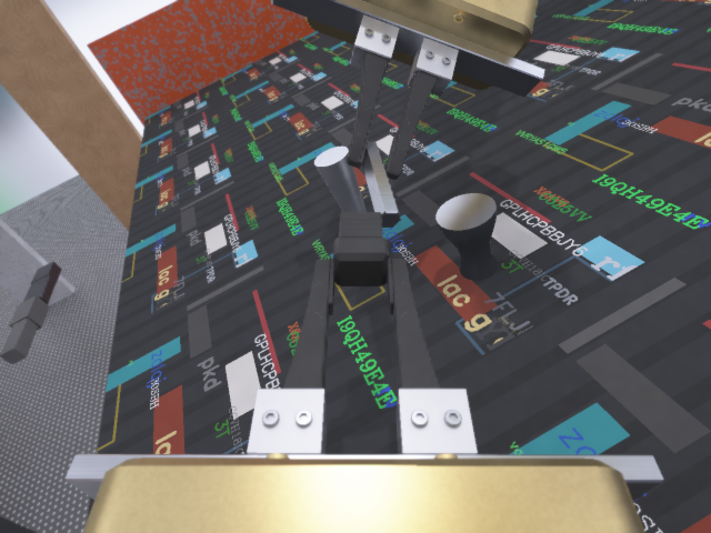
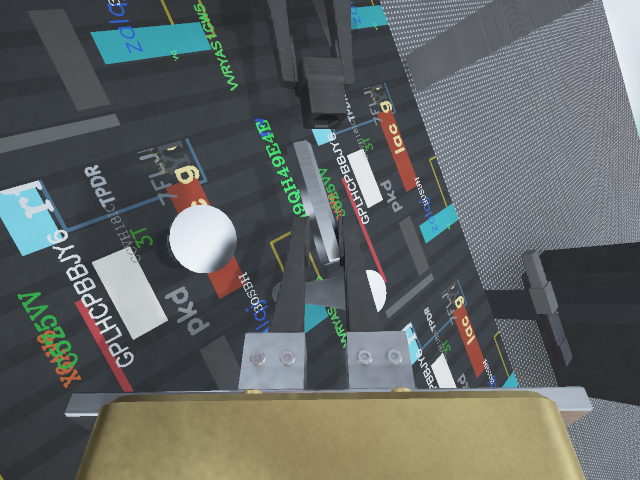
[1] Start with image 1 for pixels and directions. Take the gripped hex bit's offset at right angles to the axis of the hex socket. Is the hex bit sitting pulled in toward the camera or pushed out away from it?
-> Pushed out away from the camera, 4.8 mm.
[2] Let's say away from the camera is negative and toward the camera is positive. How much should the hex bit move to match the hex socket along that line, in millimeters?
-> +4.8 mm
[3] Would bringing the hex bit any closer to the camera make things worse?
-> No
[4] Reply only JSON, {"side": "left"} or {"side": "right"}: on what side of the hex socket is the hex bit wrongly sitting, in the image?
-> {"side": "right"}
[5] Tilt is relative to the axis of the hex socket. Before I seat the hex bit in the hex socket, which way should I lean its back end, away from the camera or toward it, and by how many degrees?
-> Away from the camera, by 3.1 degrees.
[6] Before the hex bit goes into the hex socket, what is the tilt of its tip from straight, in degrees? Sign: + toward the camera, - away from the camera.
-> -3.1°
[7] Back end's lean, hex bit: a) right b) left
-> b
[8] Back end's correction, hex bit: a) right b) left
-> a
